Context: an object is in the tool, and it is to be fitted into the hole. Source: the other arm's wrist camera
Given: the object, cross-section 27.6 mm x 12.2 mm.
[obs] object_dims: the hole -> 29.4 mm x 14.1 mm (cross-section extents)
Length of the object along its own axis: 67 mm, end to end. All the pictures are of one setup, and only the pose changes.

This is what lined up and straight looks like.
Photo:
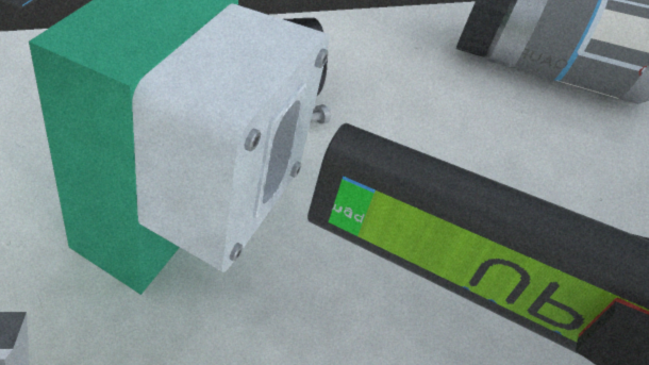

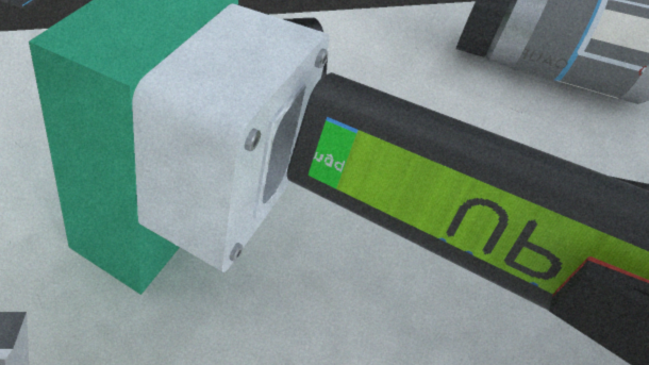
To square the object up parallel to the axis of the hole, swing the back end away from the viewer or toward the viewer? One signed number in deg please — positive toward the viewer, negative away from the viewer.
-2.6

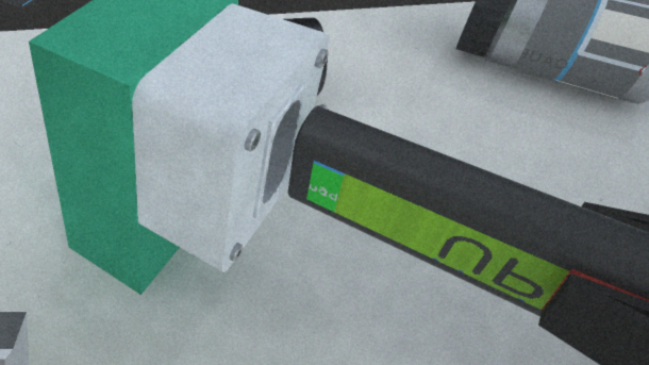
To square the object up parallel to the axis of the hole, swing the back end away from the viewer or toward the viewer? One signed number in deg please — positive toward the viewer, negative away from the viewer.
0.0
